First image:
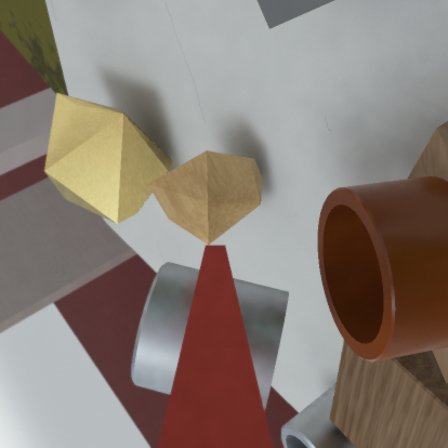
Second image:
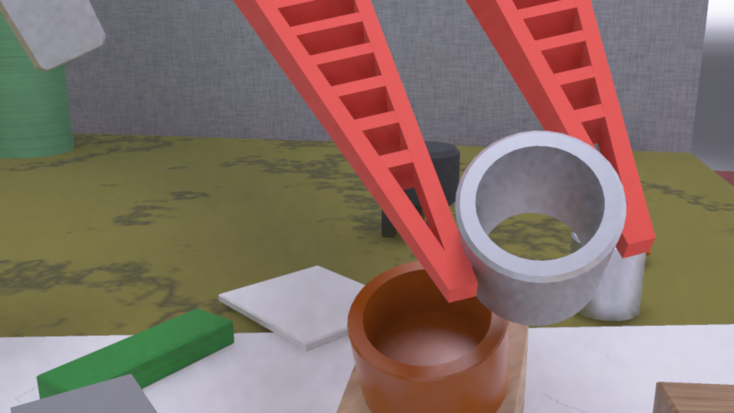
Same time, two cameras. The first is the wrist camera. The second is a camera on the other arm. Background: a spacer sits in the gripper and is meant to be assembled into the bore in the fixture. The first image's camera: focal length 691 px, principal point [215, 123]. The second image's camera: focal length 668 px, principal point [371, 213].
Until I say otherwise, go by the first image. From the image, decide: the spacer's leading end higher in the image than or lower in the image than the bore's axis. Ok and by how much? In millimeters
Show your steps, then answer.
Leading end at [275, 354], bore at [350, 272]
Gap along the axis ≈ 12.7 mm
Pushed straight in, it lands at [333, 343]
Its miss has a component of 66.2 px down in the image
Scale that way ≈ 5.24 px/mm
Offset = 66.2 / 5.24 = 12.6 mm
So: lower, 12.6 mm
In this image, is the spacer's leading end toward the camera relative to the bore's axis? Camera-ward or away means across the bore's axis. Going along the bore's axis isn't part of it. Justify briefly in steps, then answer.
The first image: leading end at [275, 354], bore at [350, 272]
The second image: leading end at [532, 259], bore at [426, 313]
Let g be the gap along the axis, d the offset away from the first image's camera, and s the offset downward in the first image
s ≈ 12.7 mm
In the first image it looks 18.0 mm out along the axis: 0.92 g + 0.39 d - 0.02 s = 18.0
In the second image it looks 20.9 mm across the axis (right is positive): 0.76 d + 0.64 s = 20.9
Solving: g = 12.7 mm, d = 16.8 mm
So: no
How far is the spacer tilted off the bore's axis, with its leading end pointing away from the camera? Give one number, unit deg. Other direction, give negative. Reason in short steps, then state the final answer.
If it were straight, the spacer would be seen about 74° from end-on
It's seen about 88° from end-on
Its tail end leans 88 - 74 = 14° away from the camera, so its leading end points toward the camera
So: -14
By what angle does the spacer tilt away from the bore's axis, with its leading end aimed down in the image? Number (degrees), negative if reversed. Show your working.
Leading end at [275, 354]
20 mm back along its center line: [180, 329]
If it were straight, that would be at [179, 371]
The difference has a component of 41.3 px up in the image
At about 5.2 px/mm, that's 41.3 / 5.2 = 7.9 mm
Its tail end leans asin(7.9 / 20) = 23° that way, so its leading end points down in the image
So: 23
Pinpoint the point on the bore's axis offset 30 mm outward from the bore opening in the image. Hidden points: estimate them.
[197, 297]
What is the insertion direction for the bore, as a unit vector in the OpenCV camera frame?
[0.97, -0.10, 0.24]
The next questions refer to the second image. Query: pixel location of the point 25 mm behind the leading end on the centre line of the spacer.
[538, 205]
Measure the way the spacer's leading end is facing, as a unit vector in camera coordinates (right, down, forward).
[0.18, 0.39, 0.90]
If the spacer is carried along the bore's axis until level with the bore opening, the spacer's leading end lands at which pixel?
[531, 305]
